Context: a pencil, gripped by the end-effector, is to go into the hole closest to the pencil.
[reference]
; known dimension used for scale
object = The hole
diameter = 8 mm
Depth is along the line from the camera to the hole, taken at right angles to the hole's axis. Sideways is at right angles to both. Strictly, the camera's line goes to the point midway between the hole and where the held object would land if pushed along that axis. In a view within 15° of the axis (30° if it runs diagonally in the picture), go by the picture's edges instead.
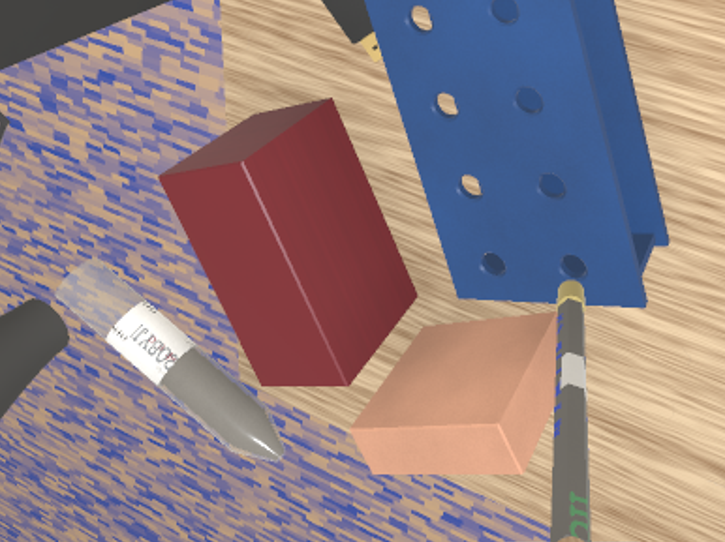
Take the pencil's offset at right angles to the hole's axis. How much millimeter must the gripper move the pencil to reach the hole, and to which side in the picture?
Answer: 2.5 mm to the left

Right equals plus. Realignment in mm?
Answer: -2.5 mm

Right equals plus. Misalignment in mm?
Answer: 2.5 mm

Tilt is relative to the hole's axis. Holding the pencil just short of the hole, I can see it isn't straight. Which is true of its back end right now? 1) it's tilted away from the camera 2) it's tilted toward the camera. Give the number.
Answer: 2

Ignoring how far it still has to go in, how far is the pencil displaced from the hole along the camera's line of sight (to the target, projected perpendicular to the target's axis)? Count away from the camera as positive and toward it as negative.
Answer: -3.8 mm

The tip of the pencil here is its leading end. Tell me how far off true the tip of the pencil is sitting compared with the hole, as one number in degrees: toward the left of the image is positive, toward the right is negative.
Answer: 14°

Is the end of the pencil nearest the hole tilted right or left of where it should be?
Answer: left

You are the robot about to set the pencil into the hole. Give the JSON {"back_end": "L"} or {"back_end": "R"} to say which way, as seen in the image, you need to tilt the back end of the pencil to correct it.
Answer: {"back_end": "L"}
